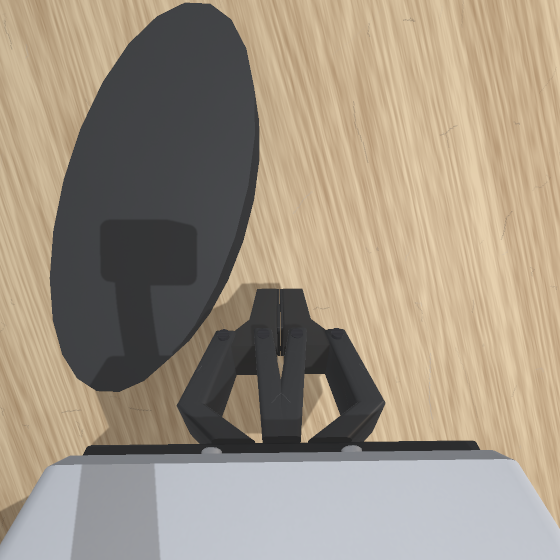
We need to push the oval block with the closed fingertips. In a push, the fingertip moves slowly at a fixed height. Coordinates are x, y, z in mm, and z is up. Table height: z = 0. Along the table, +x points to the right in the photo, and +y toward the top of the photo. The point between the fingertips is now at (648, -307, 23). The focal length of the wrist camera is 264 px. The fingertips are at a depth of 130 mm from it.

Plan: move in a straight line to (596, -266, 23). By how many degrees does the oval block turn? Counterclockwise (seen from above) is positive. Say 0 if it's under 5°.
0

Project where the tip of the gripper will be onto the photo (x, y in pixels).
(171, 217)

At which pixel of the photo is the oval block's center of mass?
(163, 213)
